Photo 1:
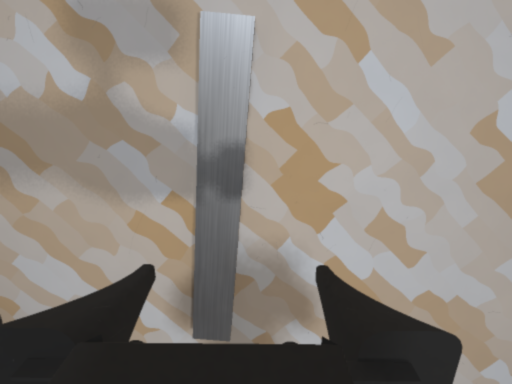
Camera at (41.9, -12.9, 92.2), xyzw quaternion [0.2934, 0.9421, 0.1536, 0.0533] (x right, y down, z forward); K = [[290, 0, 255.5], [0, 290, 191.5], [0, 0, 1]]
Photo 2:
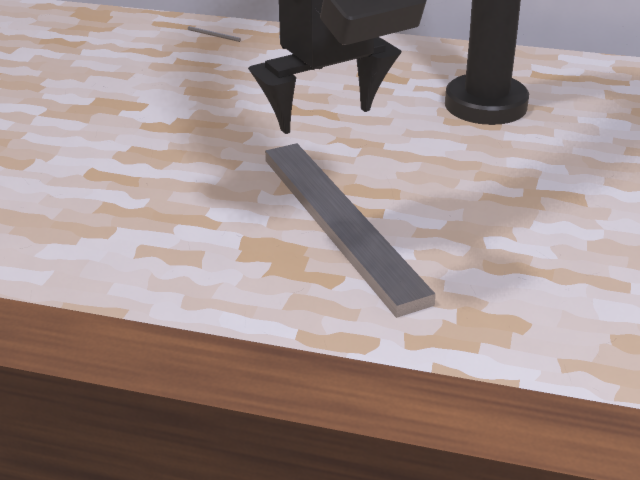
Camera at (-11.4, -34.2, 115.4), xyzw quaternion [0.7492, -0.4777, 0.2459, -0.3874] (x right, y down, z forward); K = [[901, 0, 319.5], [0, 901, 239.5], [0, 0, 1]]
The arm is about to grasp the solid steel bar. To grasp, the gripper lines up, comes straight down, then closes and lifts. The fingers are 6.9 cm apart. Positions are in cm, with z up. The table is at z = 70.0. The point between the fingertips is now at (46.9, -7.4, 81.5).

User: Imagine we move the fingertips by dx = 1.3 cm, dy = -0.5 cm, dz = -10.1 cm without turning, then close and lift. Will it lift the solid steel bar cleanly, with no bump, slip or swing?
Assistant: No.

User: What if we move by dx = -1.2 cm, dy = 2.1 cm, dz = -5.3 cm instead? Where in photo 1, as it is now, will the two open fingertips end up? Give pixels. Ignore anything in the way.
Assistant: (221, 237) and (334, 237)

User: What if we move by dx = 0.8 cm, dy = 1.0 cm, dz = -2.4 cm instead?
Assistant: (171, 267) and (303, 268)

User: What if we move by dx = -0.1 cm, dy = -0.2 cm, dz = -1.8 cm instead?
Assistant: (166, 246) and (307, 246)

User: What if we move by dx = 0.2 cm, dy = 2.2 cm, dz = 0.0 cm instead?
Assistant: (183, 308) and (336, 309)

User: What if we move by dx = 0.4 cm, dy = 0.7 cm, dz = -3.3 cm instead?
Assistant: (179, 249) and (305, 249)

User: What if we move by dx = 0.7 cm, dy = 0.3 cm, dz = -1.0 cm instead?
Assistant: (154, 271) and (301, 272)

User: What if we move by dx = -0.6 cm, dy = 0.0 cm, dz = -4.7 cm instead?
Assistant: (190, 220) and (309, 220)

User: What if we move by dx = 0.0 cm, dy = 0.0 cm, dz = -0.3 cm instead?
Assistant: (157, 268) and (314, 269)
